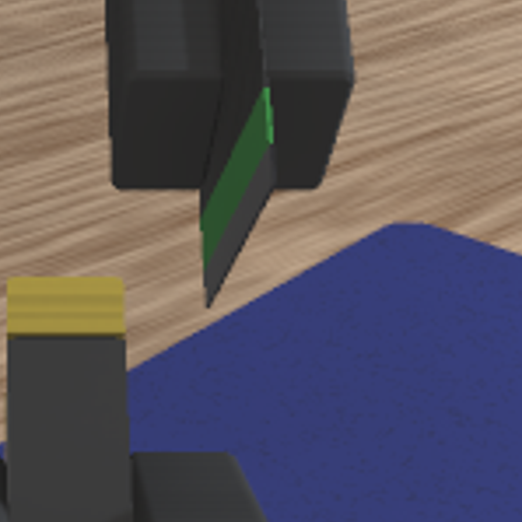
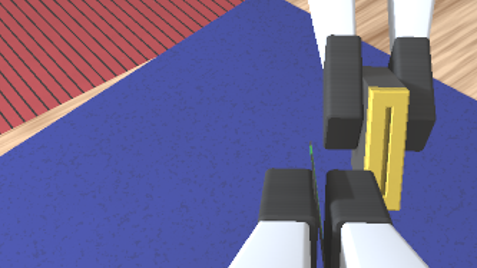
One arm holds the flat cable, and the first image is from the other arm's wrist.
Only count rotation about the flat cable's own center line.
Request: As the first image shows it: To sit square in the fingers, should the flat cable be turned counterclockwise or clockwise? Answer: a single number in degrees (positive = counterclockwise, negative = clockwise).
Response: 9
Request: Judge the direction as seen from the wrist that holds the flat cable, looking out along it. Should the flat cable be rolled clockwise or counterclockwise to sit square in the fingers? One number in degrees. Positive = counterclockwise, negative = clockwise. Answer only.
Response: -9
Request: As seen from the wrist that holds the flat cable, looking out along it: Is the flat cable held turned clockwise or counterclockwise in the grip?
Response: Counterclockwise
